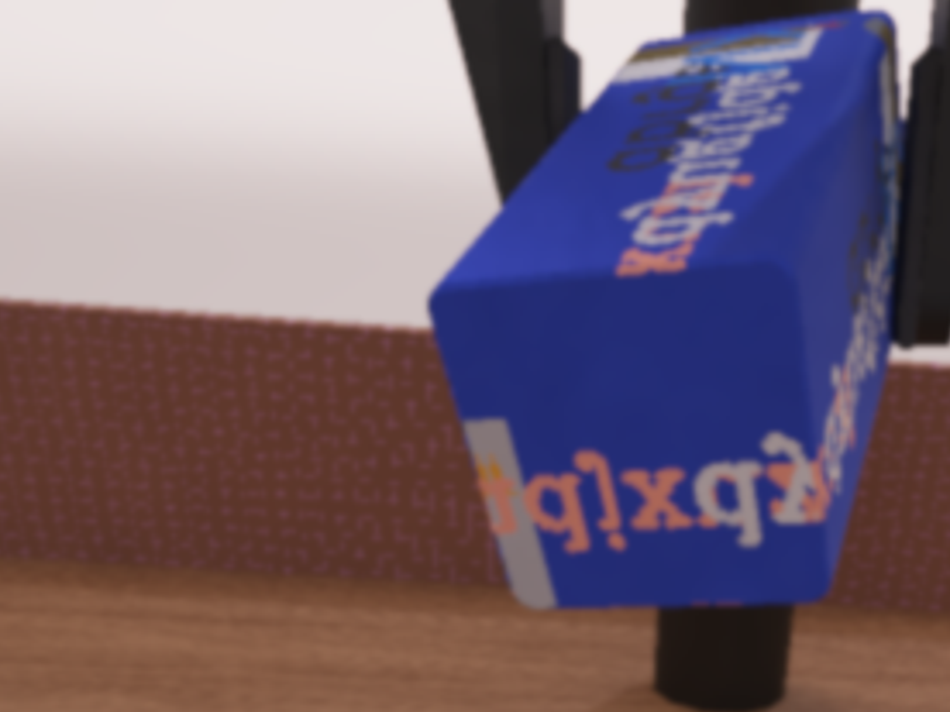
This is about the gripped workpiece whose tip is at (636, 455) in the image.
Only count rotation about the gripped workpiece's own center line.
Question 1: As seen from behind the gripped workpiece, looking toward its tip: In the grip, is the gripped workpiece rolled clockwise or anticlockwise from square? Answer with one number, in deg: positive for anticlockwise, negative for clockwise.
-10
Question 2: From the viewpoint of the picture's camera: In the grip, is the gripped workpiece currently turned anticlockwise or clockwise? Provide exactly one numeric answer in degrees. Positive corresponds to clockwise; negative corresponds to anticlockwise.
-10
